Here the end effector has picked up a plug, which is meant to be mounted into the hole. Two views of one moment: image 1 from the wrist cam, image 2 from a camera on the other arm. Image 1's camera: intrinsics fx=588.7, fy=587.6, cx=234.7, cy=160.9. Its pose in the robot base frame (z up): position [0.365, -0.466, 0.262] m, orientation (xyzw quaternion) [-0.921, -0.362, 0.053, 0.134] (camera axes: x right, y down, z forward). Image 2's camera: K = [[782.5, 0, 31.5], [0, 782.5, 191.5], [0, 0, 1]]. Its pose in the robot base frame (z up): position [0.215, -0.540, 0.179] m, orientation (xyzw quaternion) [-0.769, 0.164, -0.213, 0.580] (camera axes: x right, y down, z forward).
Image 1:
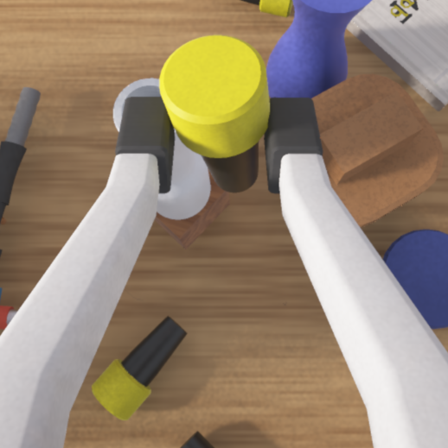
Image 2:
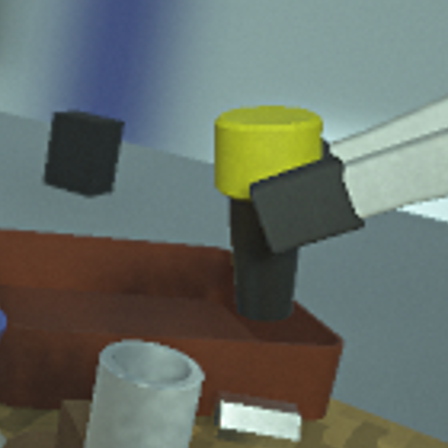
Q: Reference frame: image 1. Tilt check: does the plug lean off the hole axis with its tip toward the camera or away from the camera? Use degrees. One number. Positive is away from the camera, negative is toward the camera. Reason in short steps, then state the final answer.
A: If it were straight, the plug would be seen about 16° from end-on
It's seen about 27° from end-on
Its top leans 27 - 16 = 11° away from the camera, so its tip points toward the camera
Answer: -11
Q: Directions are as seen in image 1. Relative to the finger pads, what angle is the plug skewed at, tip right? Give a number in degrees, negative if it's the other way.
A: 8
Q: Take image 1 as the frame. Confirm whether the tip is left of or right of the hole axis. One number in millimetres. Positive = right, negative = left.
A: 17.9
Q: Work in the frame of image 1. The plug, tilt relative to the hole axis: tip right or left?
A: Right
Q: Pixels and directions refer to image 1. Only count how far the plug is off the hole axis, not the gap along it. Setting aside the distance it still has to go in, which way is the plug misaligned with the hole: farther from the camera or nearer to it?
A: Nearer
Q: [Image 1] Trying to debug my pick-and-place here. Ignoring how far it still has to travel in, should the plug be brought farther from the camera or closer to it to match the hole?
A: Farther
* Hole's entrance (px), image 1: (149, 110)
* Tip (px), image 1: (235, 172)
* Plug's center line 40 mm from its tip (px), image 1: (212, 76)
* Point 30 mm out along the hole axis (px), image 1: (129, 59)
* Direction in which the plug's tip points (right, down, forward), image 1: [0.11, 0.45, 0.89]
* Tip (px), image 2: (263, 309)
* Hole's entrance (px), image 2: (151, 362)
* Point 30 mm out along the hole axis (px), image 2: (181, 208)
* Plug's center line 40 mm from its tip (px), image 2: (267, 118)
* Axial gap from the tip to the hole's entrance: 7.3 mm
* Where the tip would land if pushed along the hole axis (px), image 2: (256, 342)
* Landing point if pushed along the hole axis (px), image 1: (235, 179)
